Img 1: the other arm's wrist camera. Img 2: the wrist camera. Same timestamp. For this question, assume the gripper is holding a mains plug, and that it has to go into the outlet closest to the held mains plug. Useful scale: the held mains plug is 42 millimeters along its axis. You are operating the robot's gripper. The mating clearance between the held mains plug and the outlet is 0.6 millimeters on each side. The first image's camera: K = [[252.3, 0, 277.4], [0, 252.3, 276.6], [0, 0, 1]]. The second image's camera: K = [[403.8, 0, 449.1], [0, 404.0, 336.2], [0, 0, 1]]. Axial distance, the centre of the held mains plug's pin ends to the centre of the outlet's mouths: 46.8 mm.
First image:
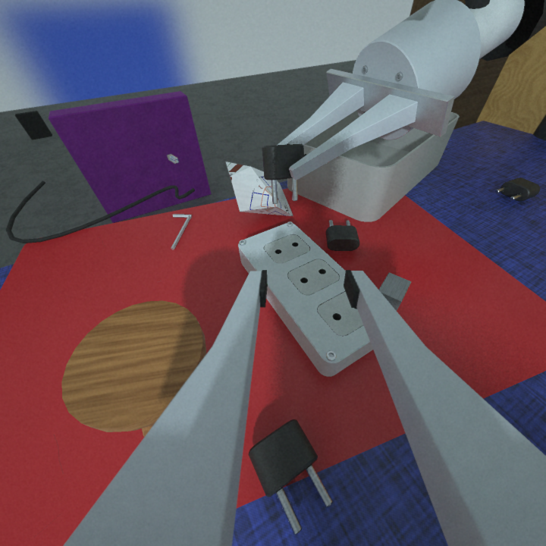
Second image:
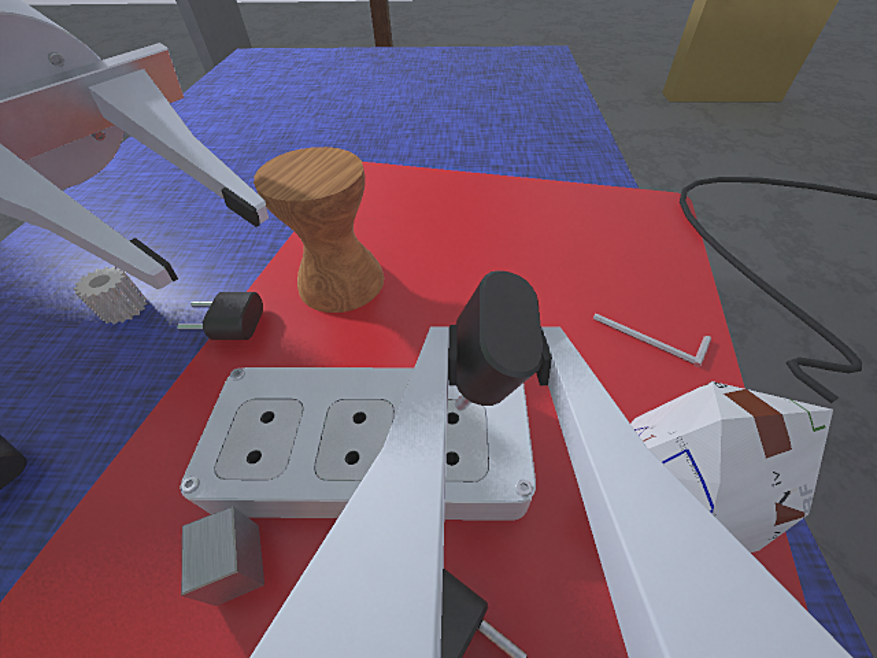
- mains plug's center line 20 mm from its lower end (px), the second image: (482, 354)
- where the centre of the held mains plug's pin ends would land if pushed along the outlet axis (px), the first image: (285, 245)
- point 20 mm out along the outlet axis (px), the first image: (286, 231)
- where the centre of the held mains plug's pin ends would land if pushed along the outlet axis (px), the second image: (460, 439)
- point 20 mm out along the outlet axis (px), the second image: (451, 415)
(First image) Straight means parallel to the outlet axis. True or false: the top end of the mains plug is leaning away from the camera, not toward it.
True
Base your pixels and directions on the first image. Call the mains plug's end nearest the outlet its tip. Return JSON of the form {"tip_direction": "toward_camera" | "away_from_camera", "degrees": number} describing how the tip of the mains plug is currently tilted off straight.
{"tip_direction": "toward_camera", "degrees": 21}
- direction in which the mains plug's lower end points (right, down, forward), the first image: [0.05, 0.89, 0.45]
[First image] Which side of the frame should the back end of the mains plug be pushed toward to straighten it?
Right
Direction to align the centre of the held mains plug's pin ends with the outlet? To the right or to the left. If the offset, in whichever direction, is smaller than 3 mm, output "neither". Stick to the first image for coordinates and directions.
neither
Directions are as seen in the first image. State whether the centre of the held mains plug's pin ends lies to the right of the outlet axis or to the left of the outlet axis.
left
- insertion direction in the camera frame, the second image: [0.02, 0.64, 0.76]
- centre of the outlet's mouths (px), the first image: (286, 248)
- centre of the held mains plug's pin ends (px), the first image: (285, 202)
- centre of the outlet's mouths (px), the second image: (452, 437)
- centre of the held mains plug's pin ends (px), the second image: (460, 379)
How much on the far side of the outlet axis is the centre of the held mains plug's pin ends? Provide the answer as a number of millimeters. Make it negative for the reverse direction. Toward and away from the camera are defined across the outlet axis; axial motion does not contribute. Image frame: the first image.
3.5
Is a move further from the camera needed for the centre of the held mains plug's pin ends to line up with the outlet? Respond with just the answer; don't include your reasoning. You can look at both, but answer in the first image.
no
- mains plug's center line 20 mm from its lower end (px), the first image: (284, 175)
